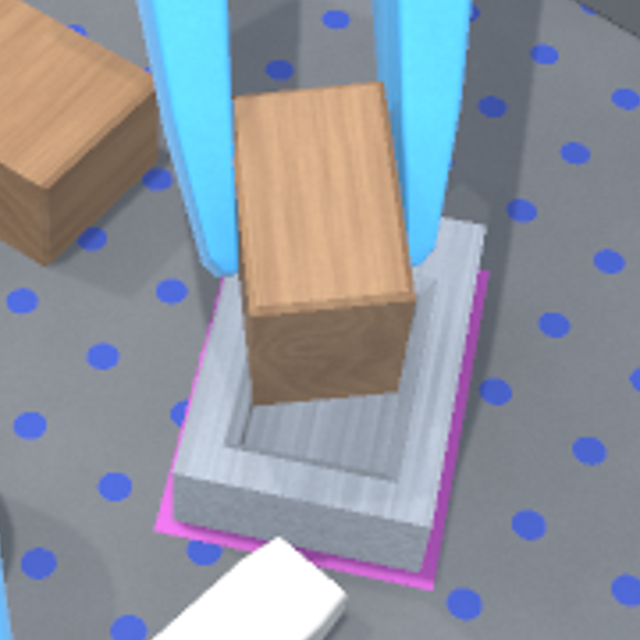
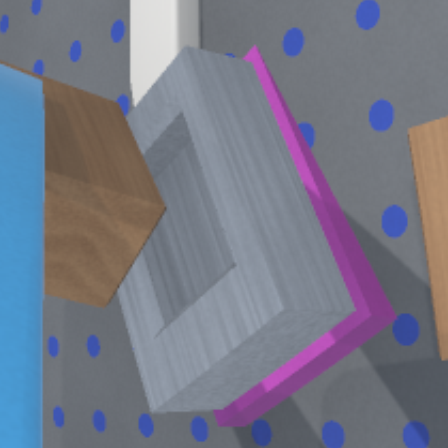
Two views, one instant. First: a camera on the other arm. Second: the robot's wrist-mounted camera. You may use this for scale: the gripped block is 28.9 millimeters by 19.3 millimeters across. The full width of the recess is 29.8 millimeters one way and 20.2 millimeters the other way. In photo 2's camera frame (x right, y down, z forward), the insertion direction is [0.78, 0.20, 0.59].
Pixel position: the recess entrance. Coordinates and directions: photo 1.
(333,360)
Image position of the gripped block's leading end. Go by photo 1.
(312,301)
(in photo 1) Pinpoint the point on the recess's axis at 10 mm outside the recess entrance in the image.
(338,322)
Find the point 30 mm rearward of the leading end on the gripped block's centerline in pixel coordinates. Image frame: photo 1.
(318,207)
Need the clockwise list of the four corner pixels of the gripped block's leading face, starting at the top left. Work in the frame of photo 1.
(238,216), (364,204), (390,389), (258,402)
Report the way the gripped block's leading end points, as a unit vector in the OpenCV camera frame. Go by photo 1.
[0.05, 0.36, 0.93]
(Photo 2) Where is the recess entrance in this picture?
(163,215)
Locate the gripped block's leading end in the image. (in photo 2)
(116,201)
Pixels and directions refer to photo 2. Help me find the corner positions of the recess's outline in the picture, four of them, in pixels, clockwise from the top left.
(172,108), (224,260), (154,324), (112,177)
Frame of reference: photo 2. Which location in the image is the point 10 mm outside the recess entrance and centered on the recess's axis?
(112,209)
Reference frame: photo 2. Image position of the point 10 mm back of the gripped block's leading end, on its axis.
(58,184)
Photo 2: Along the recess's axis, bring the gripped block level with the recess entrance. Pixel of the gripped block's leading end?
(178,209)
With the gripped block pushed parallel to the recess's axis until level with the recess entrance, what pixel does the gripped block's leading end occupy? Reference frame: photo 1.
(307,346)
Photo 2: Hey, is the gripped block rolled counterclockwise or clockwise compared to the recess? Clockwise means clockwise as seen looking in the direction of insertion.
Counterclockwise
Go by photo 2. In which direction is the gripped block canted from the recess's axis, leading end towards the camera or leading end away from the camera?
Towards
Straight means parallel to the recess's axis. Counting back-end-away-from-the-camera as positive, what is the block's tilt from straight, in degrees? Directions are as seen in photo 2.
6 degrees
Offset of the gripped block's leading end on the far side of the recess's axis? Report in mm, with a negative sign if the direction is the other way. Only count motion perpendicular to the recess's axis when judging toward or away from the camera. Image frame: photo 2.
-4
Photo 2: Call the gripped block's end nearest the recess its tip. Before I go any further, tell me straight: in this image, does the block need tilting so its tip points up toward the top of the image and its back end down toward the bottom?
Yes
